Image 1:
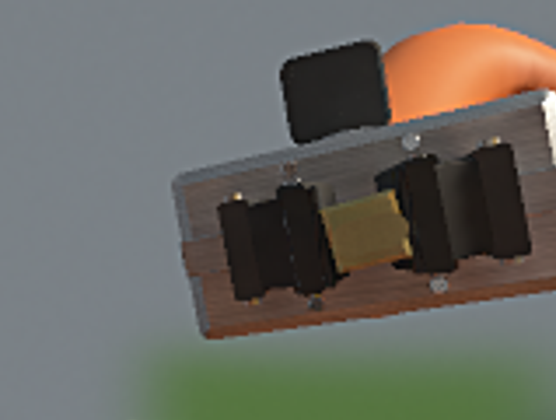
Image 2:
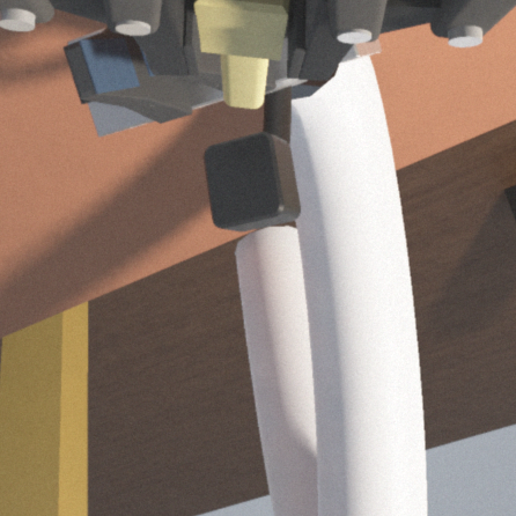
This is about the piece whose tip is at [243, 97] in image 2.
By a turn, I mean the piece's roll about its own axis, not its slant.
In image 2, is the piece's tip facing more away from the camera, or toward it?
away
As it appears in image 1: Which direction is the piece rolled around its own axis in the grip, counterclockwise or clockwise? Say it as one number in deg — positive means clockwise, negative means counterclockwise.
-5
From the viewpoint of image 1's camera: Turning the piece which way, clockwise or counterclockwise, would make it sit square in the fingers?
clockwise
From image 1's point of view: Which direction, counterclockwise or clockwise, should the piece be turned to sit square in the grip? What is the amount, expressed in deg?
5° clockwise
